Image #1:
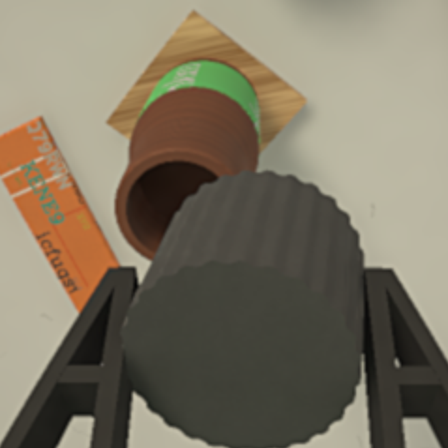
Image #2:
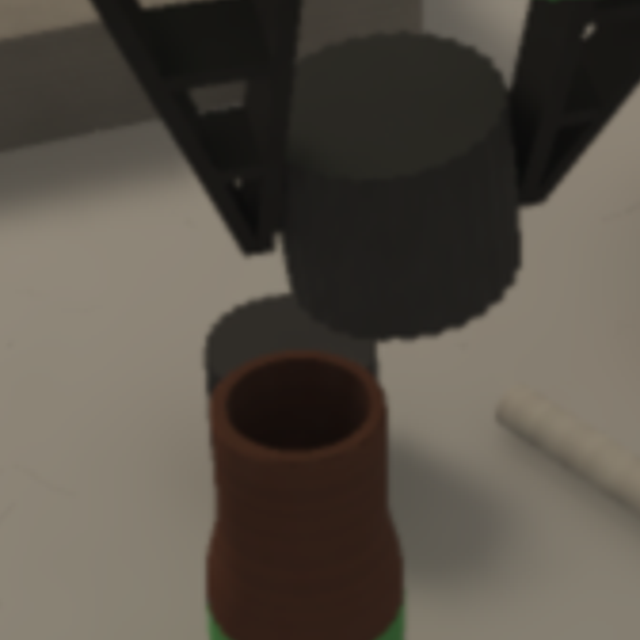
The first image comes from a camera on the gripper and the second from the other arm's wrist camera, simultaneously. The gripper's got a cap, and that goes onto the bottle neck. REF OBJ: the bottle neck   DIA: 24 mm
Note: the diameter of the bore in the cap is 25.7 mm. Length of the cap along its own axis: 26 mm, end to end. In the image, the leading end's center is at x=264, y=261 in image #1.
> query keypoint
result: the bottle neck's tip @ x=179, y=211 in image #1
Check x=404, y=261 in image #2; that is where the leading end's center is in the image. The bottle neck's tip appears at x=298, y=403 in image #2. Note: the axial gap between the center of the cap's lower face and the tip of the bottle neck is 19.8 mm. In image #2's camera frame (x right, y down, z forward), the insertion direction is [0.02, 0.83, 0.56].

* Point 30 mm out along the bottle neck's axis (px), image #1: x=159, y=298
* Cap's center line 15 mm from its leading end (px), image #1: x=250, y=318
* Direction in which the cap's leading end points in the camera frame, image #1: [0.14, -0.59, 0.80]
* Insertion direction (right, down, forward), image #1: [0.01, -0.55, 0.83]
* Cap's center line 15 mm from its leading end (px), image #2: x=391, y=170
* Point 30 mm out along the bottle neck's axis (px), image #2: x=291, y=217
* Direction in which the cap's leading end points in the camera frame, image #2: [0.13, 0.77, 0.62]
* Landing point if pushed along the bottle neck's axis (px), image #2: x=404, y=380
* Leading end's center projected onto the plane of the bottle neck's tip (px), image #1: x=263, y=209

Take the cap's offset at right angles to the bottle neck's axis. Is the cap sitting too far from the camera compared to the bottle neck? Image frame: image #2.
Yes

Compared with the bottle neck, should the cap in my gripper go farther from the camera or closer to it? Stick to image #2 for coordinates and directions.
It should go closer to the camera.

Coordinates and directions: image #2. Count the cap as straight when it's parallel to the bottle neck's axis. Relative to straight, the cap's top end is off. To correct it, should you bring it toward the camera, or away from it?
away

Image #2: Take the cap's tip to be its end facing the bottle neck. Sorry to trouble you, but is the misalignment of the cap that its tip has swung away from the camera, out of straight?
Yes

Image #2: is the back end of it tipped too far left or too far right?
left

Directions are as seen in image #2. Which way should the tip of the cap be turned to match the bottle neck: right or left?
Left
